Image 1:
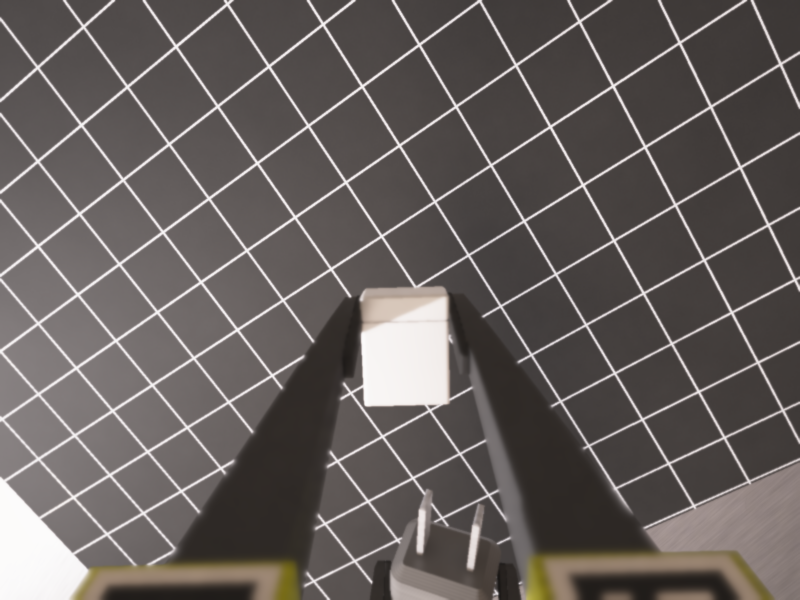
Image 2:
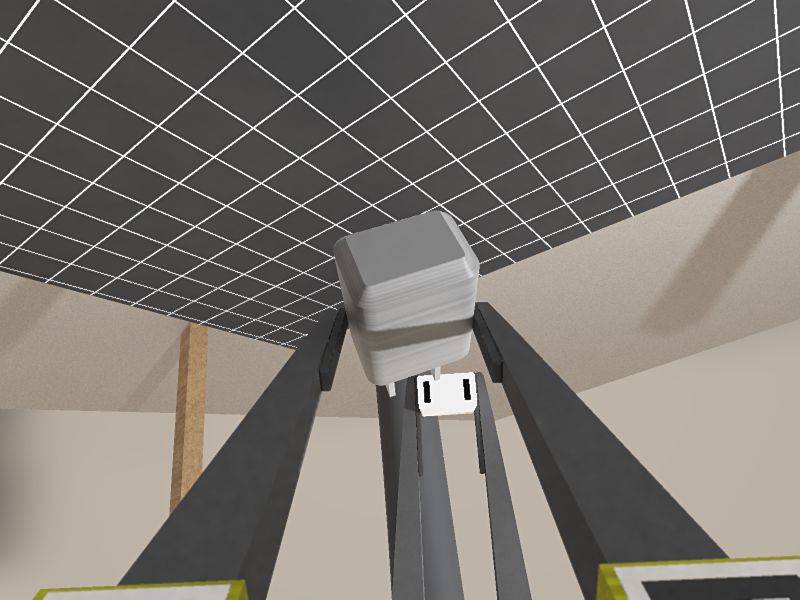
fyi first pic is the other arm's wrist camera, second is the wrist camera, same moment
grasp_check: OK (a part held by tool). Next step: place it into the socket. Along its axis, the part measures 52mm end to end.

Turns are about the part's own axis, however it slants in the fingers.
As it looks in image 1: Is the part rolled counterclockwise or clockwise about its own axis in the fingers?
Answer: clockwise
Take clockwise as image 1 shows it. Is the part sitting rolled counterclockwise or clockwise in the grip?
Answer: clockwise
